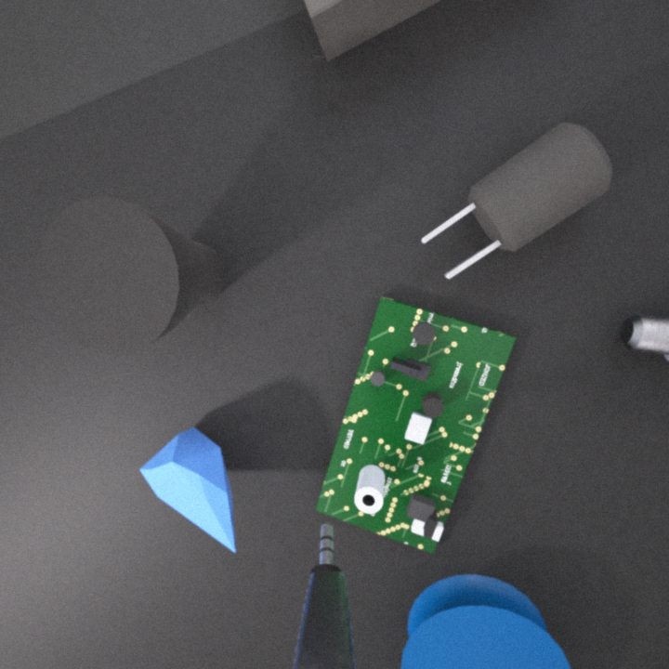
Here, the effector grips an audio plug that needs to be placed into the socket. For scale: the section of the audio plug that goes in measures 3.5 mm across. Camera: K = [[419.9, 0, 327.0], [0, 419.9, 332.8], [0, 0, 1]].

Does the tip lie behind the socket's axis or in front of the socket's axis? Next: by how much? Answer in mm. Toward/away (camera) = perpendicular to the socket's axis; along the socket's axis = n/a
2.2 mm behind
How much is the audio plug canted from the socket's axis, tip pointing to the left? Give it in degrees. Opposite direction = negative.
11.8
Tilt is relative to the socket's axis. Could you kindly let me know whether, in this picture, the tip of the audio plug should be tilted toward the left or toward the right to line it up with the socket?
The tip should be tilted toward the right.
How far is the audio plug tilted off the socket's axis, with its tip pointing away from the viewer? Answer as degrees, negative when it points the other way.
-15.8
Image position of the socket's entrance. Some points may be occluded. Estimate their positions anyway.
[368, 500]
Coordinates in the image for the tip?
[327, 526]
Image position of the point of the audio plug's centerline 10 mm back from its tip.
[326, 559]
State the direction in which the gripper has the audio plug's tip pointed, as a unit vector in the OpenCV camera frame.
[0.02, -0.45, 0.89]
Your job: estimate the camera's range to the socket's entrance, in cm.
14.3 cm
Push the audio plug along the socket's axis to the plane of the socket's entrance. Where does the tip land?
[335, 497]
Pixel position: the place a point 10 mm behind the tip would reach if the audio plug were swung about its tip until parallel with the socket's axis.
[320, 549]
